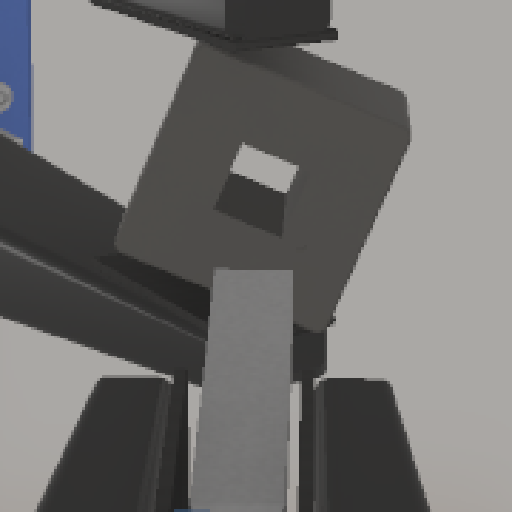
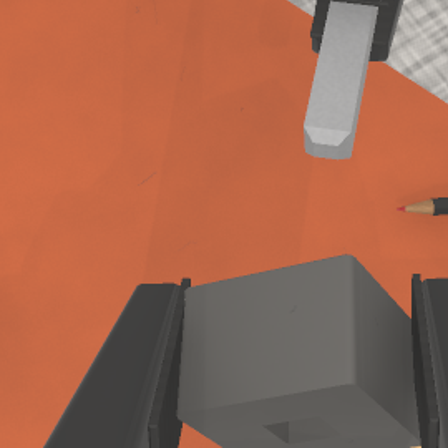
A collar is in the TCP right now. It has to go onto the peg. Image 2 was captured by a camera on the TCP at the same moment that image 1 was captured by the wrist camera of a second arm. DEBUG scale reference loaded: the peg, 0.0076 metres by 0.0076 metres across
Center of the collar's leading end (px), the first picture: [262, 190]
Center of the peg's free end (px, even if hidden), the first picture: [254, 295]
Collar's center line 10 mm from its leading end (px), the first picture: [265, 167]
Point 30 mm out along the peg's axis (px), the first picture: [262, 169]
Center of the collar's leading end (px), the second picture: [303, 306]
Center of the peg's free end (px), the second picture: [325, 151]
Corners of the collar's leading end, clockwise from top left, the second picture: [181, 287], [352, 251], [417, 324], [262, 354]
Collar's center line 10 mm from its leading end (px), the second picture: [303, 372]
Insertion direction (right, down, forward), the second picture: [0.14, -0.78, 0.61]
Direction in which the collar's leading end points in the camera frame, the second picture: [-0.03, -0.80, 0.60]
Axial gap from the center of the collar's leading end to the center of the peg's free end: 2.70 cm
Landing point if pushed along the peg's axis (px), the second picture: [333, 152]
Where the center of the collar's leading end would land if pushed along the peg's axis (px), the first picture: [254, 307]
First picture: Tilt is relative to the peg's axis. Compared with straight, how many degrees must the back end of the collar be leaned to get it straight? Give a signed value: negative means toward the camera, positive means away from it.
-10°
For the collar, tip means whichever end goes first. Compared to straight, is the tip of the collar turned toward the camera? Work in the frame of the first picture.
Yes
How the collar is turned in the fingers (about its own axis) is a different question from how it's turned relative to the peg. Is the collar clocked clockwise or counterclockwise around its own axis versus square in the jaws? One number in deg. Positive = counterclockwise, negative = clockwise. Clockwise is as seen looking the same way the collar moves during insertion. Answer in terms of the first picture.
23
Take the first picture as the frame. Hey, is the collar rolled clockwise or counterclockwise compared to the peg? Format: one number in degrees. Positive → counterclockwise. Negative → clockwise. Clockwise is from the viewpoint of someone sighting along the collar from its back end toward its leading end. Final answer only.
23
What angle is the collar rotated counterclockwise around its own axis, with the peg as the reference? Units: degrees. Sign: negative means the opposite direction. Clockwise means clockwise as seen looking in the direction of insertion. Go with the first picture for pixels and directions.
23
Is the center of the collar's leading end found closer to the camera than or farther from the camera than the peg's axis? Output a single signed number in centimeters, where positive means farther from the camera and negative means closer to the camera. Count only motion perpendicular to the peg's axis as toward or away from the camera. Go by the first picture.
0.13
